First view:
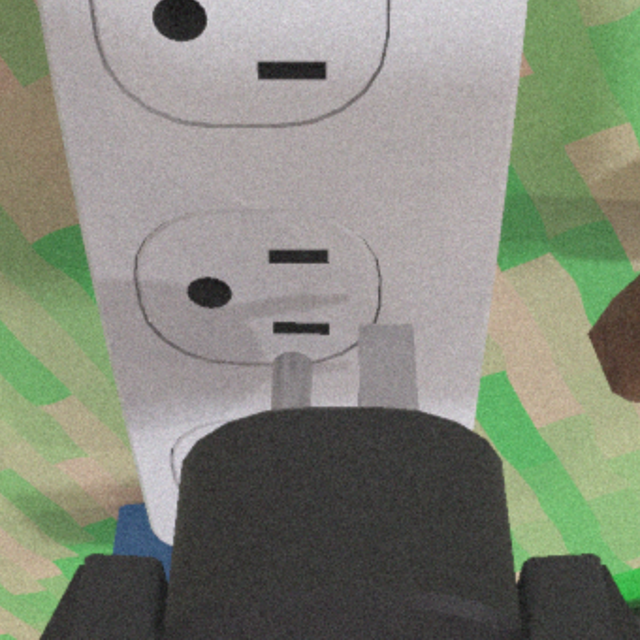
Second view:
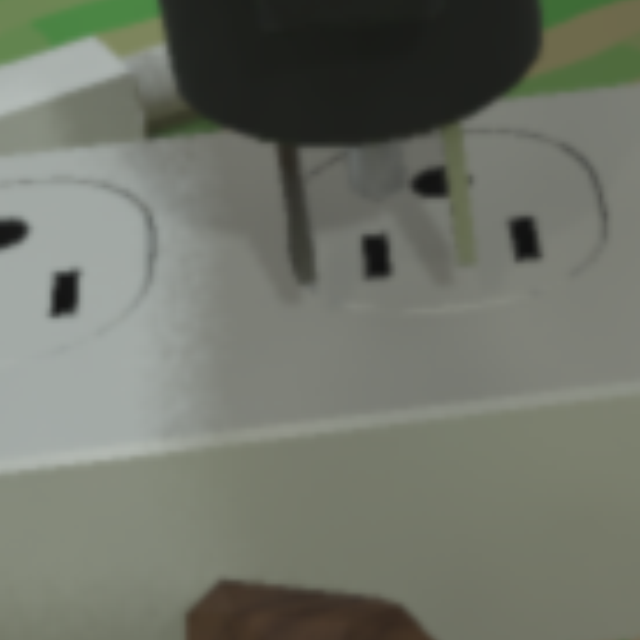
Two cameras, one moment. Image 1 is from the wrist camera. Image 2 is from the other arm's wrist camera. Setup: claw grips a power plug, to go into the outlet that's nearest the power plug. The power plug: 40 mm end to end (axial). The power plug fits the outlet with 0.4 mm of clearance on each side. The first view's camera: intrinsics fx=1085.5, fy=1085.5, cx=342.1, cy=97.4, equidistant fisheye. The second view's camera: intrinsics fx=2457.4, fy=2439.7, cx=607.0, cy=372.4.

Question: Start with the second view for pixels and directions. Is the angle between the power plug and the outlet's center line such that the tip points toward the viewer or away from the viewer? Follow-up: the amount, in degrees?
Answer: 0.1° away
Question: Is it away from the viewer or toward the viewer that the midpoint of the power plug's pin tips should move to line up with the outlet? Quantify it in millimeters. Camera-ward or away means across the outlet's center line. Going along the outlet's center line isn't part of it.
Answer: 10 mm away
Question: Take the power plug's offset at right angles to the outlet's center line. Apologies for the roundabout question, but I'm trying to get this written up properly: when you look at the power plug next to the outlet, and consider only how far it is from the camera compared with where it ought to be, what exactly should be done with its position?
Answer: Move it farther from the camera
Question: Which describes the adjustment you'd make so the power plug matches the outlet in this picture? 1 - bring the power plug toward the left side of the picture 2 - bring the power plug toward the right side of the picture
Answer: 2
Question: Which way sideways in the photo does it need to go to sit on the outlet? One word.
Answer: right
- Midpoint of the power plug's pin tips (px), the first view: (341, 361)
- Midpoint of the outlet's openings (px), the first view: (257, 293)
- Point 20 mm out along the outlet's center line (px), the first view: (247, 425)
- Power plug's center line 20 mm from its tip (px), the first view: (342, 500)
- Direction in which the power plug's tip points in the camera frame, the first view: [0.00, -0.59, 0.81]
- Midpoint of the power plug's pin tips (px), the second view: (382, 224)
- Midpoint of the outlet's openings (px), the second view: (446, 216)
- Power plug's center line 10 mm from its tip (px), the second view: (368, 118)
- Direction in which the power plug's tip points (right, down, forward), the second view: [0.06, 0.81, 0.58]
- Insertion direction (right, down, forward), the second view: [0.06, 0.81, 0.58]
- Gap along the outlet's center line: 6 mm
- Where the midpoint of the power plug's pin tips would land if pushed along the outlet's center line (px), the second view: (390, 286)
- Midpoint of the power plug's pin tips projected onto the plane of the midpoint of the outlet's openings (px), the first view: (341, 323)
